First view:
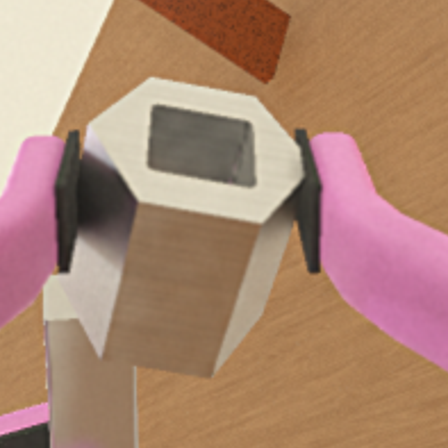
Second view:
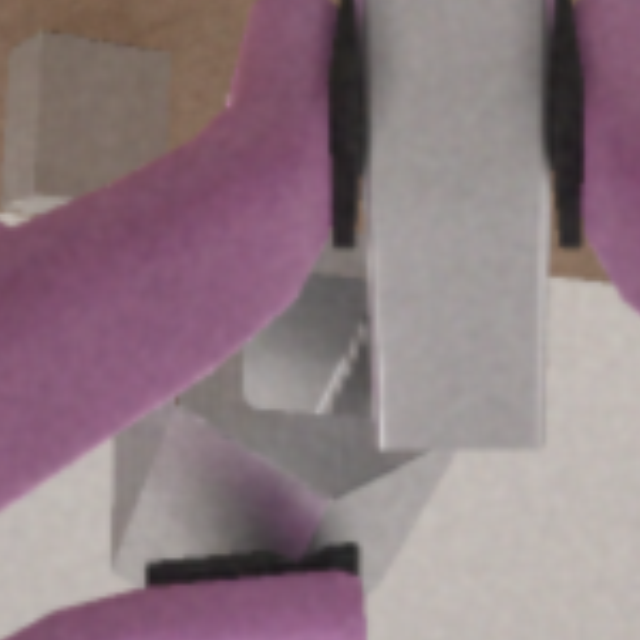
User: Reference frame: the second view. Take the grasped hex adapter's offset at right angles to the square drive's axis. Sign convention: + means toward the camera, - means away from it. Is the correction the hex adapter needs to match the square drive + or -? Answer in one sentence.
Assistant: The correction is +.
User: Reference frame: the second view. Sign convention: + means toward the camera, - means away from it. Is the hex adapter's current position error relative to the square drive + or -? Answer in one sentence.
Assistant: The error is -.
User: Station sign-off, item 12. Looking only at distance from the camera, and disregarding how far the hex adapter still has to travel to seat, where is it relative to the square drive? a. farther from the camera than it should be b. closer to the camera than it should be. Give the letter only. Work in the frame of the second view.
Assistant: a
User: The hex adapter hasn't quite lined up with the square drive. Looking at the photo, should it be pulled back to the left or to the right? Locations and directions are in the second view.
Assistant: It should be pulled back to the right.
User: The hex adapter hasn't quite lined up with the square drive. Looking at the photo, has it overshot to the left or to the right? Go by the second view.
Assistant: It has overshot to the left.
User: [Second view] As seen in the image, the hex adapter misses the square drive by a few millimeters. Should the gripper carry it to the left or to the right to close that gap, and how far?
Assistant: To the right, 10.7 mm
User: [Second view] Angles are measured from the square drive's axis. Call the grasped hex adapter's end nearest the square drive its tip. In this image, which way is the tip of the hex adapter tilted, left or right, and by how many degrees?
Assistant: Right, 17 degrees
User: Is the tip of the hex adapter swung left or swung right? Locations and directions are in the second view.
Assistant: It's swung right.
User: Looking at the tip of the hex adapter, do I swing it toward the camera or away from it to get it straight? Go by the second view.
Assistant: Away
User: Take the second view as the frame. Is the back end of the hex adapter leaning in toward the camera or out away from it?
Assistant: away
